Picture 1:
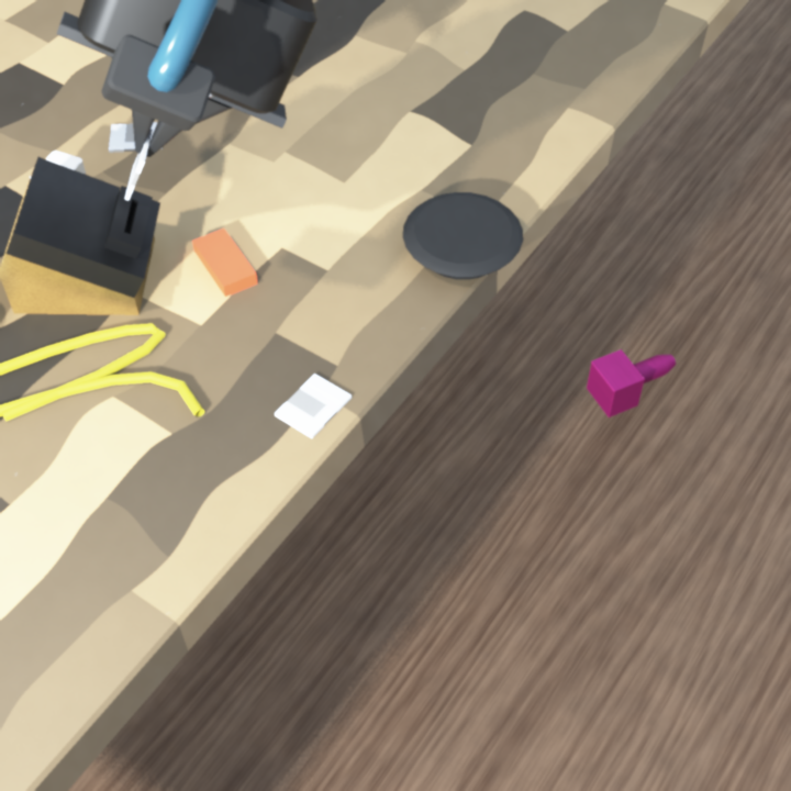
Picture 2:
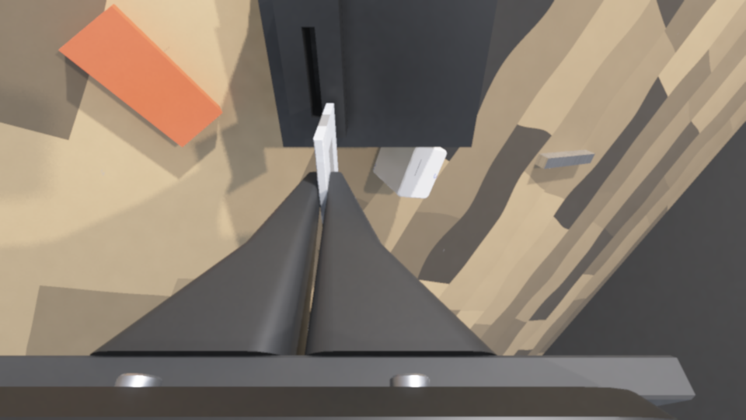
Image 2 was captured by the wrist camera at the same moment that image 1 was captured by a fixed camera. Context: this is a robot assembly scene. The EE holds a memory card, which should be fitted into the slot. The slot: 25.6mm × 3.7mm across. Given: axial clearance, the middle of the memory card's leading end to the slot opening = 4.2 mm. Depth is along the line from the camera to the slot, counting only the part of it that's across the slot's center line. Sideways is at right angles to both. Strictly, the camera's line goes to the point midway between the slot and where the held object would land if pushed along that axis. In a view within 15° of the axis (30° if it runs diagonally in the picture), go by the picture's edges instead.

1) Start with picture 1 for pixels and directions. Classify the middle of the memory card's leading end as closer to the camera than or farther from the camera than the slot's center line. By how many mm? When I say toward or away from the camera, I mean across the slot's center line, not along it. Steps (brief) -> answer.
Picture 1: leading end at [130, 183], slot at [131, 216]
Picture 2: leading end at [332, 141], slot at [313, 75]
Let g be the gap along the axis, d the offset away from picture 1's camera, and s the offset to the right in picture 1
s ≈ -7.4 mm
In picture 1 it looks 15.7 mm out along the axis: 0.71 g + 0.7 d + 0.01 s = 15.7
In picture 2 it looks 13.2 mm out along the axis: 0.29 g + 0.84 d + 0.45 s = 13.2
Solving: g = 4.3 mm, d = 18.2 mm
Final answer: 18.2 mm farther

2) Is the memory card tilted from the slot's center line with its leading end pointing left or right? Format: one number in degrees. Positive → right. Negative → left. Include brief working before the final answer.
Leading end at [130, 183]
30 mm back along its center line: [145, 147]
If it were straight, that would be at [148, 144]
The difference has a component of 1.5 px left
At about 2.01 px/mm, that's 1.5 / 2.01 = 0.7 mm
Its back end leans asin(0.7 / 30) = 1° that way, so its leading end points right
Final answer: 1

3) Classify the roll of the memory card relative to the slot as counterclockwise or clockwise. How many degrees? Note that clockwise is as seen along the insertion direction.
0°

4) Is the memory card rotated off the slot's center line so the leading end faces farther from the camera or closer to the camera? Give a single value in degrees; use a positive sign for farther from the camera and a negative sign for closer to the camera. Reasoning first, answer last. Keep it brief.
If it were straight, the memory card would be seen about 47° from end-on
It's seen about 42° from end-on
Its back end leans 47 - 42 = 5° closer to the camera, so its leading end points farther from the camera
Final answer: 5
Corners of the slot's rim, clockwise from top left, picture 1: [131, 198], [138, 201], [130, 234], [123, 232]
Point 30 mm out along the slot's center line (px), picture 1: [149, 178]
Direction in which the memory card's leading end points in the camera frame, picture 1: [-0.43, 0.49, 0.76]
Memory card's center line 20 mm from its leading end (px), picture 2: [327, 167]
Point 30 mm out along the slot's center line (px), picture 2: [292, 110]
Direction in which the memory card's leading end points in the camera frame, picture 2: [-0.04, -0.51, 0.86]
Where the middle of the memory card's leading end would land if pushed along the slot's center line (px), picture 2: [334, 136]
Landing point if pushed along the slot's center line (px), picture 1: [128, 188]

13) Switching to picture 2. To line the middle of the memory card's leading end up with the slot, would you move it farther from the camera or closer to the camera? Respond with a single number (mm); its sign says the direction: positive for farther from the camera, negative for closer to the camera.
-15.3

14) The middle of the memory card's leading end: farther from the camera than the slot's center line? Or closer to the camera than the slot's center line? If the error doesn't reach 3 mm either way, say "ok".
Farther

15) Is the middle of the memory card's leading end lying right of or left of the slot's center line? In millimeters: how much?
12.4 mm right
